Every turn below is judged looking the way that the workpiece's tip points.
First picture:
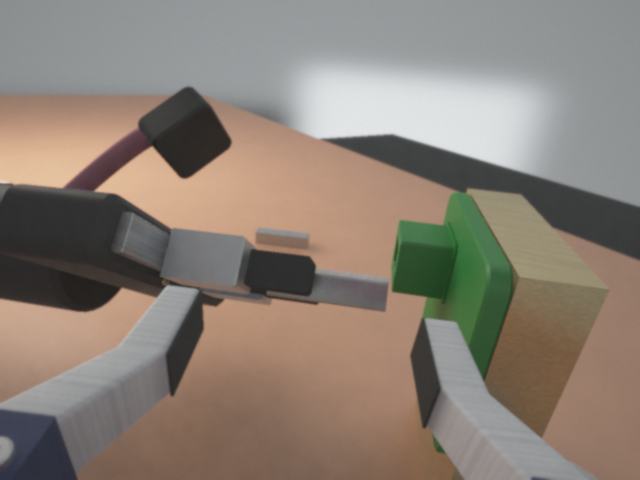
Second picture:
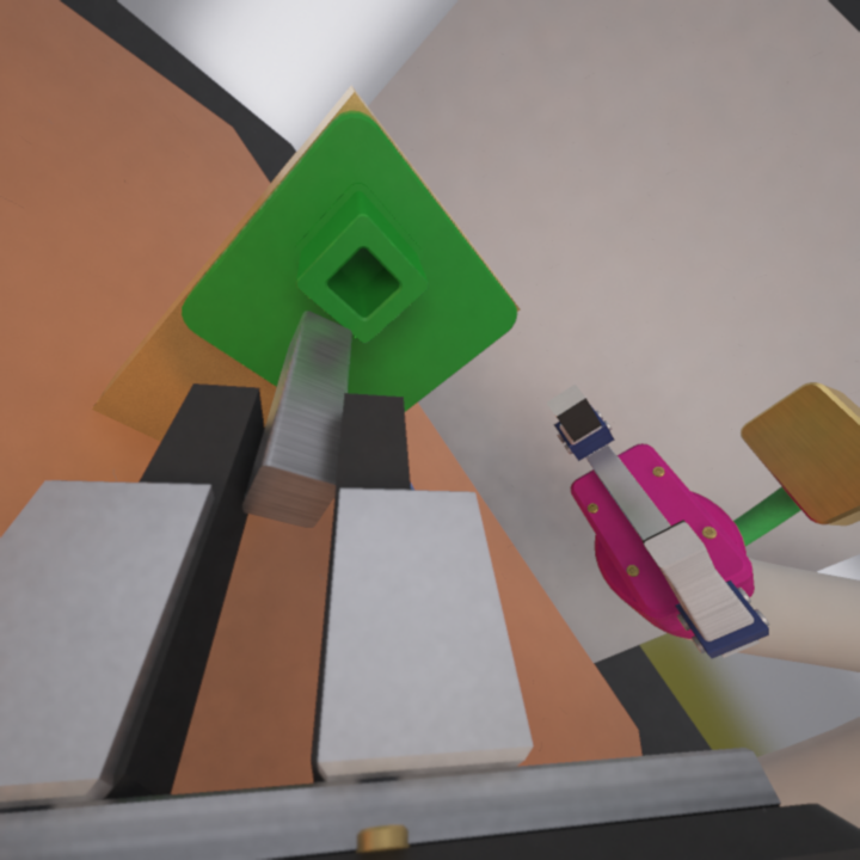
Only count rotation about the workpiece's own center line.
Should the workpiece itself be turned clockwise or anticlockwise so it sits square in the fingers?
anticlockwise
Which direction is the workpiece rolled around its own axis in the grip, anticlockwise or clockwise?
clockwise
